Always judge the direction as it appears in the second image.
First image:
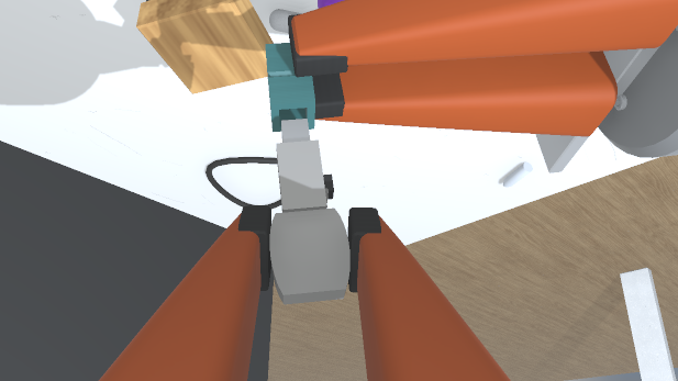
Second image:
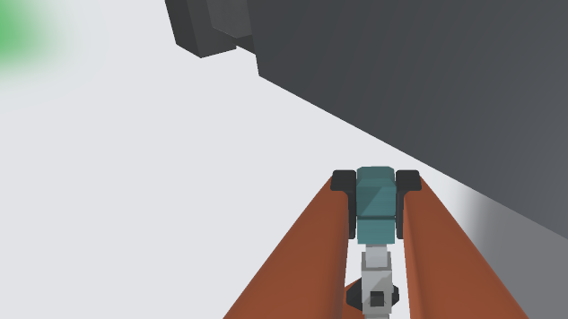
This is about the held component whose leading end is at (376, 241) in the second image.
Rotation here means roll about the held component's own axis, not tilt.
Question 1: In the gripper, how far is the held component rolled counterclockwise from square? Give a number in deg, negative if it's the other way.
+1
